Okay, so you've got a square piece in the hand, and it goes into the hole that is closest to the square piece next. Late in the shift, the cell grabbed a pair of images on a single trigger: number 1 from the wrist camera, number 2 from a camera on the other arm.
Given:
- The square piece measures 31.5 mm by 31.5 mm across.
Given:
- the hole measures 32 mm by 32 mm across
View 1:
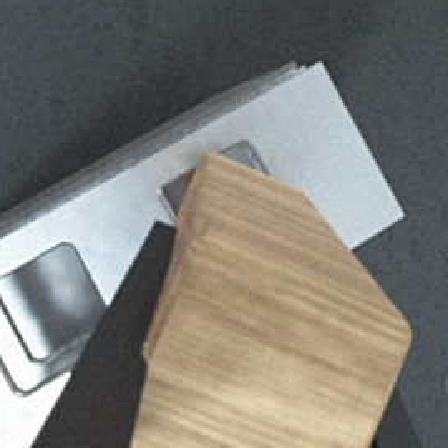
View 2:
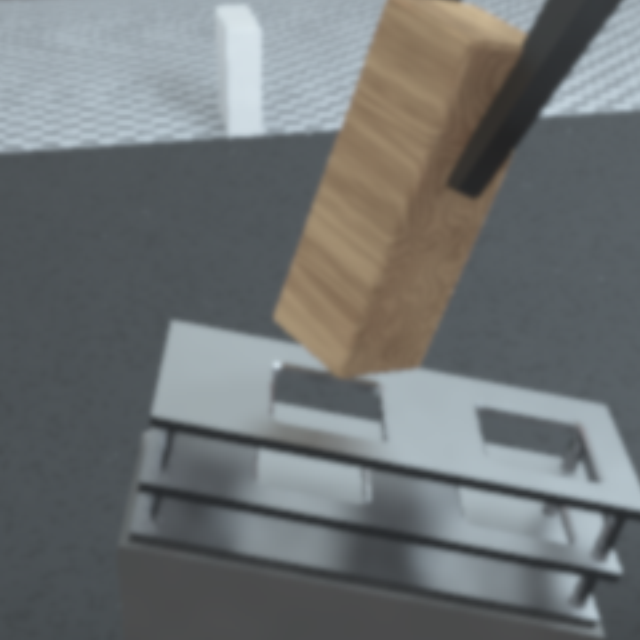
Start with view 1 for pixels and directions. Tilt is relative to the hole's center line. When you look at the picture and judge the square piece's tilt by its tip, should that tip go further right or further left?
The tip should go further left.
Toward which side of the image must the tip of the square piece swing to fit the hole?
Left
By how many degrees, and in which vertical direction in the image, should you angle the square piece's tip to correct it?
2° down
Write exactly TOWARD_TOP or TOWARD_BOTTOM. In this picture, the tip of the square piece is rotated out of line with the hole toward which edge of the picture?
TOWARD_TOP
